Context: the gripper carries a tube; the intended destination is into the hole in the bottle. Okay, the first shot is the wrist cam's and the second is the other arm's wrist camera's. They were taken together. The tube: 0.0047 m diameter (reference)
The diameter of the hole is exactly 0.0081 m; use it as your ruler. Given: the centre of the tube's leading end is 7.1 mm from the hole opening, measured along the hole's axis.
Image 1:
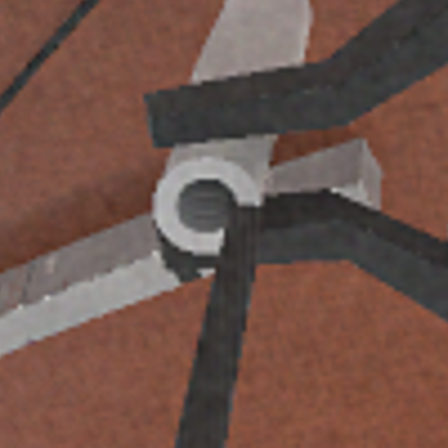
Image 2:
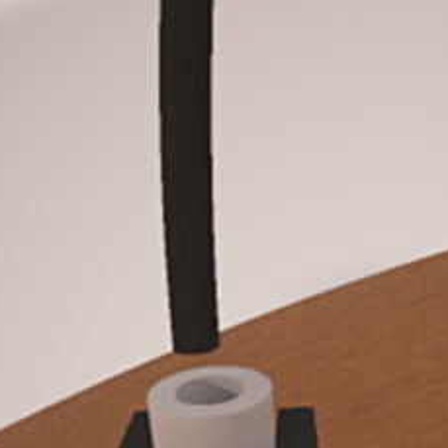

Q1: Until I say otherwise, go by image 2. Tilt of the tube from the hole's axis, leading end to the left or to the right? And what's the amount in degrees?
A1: 0°

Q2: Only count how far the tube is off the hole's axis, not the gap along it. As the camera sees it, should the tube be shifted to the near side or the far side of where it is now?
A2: the far side

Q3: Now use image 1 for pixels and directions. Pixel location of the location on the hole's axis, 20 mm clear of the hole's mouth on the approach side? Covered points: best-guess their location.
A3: [190, 259]

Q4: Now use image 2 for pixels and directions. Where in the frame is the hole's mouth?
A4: [209, 389]

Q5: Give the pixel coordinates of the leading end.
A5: [196, 346]

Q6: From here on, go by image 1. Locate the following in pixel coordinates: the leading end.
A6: [246, 219]

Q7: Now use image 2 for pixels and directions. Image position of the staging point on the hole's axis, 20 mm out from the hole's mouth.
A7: [198, 207]

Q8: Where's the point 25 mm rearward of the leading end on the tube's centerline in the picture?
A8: [185, 85]

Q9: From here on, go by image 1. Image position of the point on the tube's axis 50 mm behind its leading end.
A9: [211, 386]

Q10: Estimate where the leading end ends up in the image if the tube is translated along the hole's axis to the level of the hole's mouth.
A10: [250, 202]

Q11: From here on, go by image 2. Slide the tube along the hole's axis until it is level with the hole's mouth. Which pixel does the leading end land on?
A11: [202, 412]

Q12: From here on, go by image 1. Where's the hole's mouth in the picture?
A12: [206, 206]
